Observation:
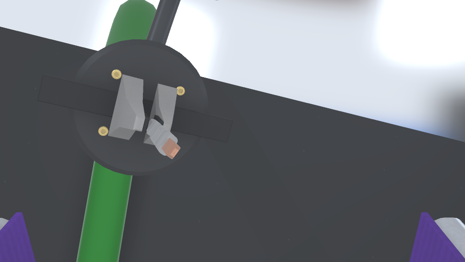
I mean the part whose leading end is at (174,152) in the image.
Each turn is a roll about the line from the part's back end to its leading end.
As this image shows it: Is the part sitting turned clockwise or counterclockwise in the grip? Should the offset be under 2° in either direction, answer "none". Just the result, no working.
clockwise

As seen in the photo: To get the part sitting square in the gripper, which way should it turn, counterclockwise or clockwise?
counterclockwise
